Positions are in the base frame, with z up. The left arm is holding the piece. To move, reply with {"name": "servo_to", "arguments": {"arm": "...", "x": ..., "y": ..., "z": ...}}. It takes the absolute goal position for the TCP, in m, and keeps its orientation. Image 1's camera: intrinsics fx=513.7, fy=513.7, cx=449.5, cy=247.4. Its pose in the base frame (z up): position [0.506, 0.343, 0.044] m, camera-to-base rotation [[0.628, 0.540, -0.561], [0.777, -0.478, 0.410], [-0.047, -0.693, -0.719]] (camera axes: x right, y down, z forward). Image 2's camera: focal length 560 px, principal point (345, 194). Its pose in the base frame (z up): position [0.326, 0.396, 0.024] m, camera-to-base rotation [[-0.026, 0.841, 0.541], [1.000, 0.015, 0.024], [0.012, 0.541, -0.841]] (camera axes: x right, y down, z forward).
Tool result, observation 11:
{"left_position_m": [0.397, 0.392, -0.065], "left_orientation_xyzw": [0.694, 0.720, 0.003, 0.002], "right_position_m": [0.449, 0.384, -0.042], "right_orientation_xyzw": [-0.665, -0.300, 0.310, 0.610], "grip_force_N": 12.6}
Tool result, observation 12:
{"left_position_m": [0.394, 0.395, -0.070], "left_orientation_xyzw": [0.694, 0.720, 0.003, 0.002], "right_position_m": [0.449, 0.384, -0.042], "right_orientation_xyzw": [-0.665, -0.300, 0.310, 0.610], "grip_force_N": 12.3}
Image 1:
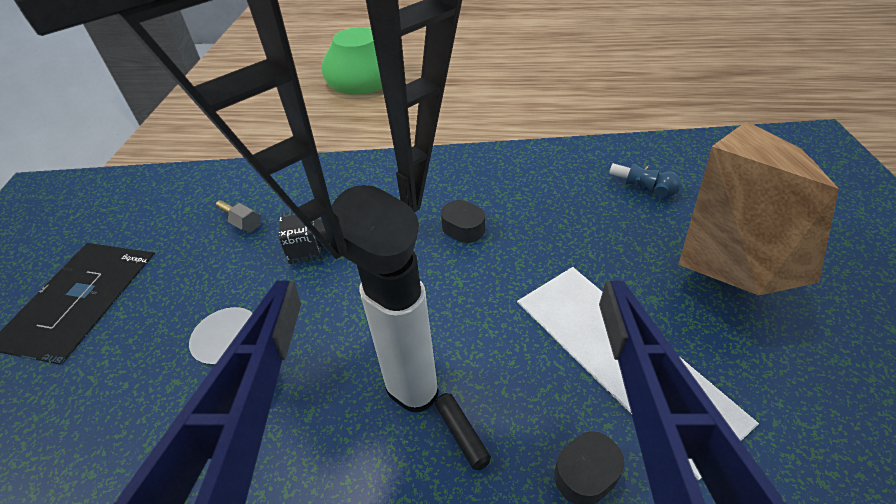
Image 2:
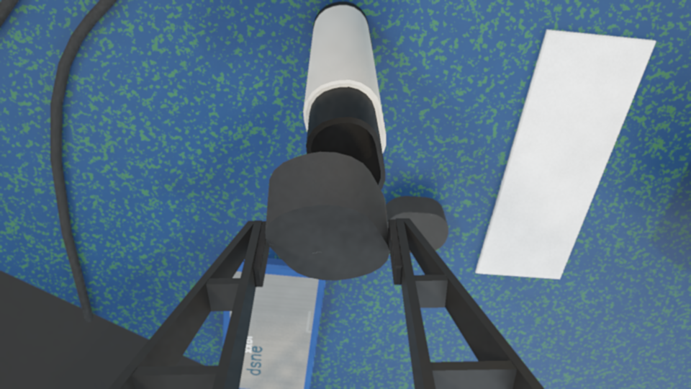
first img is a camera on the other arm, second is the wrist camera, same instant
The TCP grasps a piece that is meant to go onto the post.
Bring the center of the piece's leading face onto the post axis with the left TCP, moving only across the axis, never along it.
{"name": "servo_to", "arguments": {"arm": "left", "x": 0.393, "y": 0.399, "z": -0.070}}
